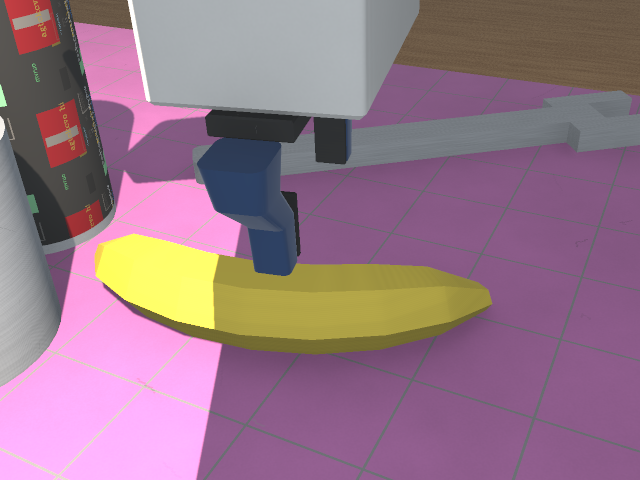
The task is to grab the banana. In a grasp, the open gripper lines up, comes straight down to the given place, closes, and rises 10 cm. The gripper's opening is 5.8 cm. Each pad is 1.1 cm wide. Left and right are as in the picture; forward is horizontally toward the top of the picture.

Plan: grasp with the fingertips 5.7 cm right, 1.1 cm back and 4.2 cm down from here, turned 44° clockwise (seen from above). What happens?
The fingers miss it, and close on air.
